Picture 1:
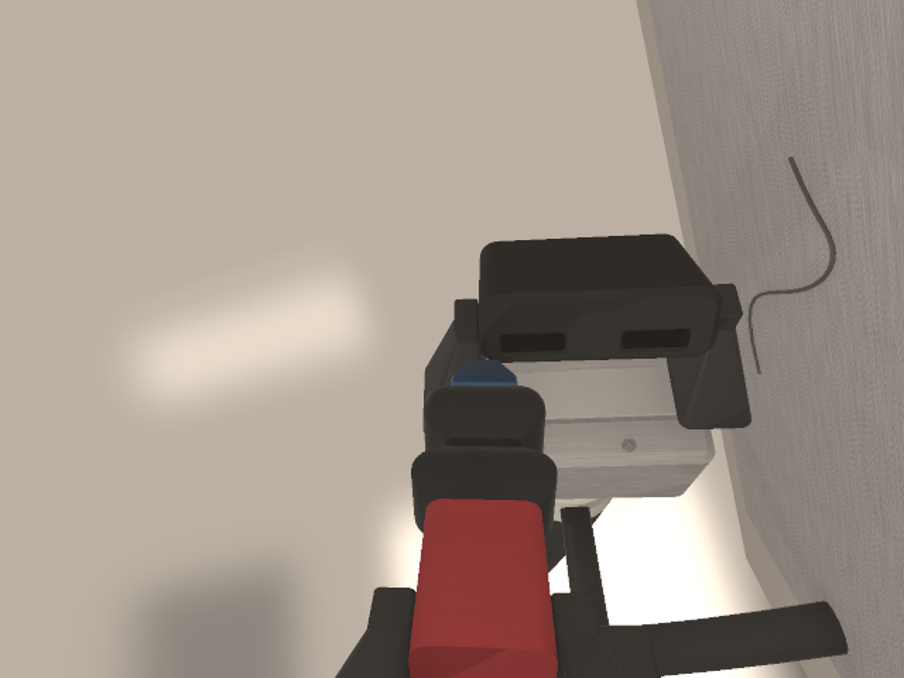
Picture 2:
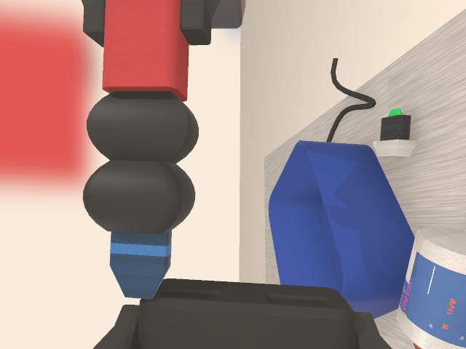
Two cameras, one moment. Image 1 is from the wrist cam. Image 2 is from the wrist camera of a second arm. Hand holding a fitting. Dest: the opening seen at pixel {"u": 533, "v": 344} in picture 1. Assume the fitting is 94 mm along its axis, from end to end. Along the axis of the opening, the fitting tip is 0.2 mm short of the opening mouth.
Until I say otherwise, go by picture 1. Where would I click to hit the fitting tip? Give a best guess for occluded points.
(484, 363)

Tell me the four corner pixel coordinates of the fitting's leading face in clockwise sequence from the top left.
(469, 359), (499, 360), (498, 367), (469, 367)

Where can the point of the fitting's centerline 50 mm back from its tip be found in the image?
(483, 483)

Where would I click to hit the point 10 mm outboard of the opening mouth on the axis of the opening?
(535, 363)

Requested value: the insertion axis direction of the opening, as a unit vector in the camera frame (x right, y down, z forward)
[0.05, -0.50, 0.86]

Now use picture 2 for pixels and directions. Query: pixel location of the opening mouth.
(189, 293)

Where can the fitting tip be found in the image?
(139, 296)

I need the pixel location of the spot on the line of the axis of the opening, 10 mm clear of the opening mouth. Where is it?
(190, 262)

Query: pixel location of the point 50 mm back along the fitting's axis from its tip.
(145, 136)

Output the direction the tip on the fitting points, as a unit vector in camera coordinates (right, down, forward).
[-0.03, 1.00, -0.02]

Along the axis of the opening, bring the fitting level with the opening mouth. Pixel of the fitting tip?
(139, 297)

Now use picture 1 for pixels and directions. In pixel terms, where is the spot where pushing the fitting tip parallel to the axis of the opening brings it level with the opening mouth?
(484, 363)

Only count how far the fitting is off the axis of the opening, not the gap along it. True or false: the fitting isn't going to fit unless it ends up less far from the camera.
True

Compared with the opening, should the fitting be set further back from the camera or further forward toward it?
Further forward

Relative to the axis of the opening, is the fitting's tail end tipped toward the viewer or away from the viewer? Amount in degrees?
0°

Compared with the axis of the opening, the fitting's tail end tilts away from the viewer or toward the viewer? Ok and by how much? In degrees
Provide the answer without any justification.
0°
